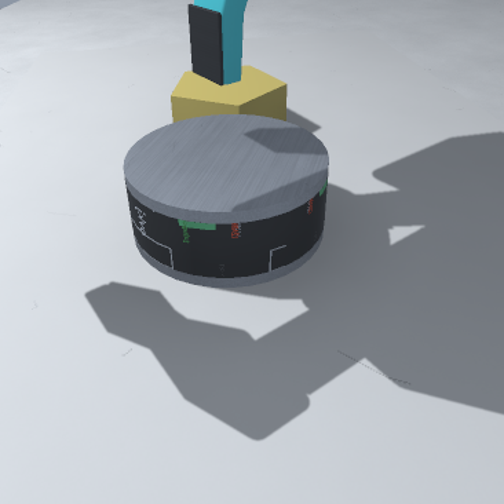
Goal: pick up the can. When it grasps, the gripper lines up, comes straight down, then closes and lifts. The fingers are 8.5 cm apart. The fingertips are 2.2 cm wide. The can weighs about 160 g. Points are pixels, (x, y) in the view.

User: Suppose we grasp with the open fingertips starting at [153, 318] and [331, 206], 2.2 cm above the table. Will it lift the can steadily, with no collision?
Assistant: No
